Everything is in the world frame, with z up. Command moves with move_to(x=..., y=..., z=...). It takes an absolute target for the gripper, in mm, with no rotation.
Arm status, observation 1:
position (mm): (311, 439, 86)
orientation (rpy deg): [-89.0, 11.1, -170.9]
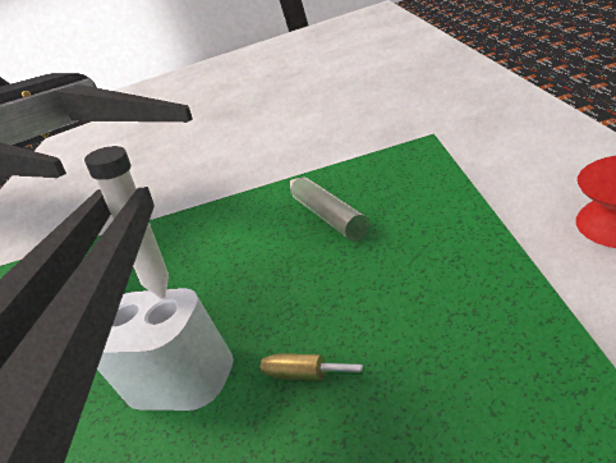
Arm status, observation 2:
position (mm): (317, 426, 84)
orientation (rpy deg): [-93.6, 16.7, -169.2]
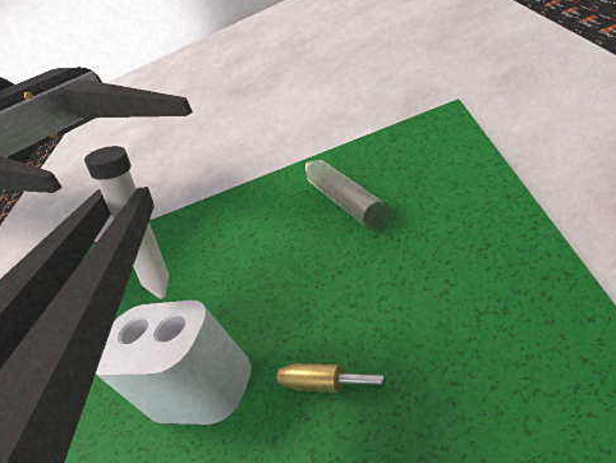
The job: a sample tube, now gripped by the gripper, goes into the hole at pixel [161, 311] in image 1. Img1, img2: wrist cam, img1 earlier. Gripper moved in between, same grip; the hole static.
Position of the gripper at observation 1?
(311, 439, 86)
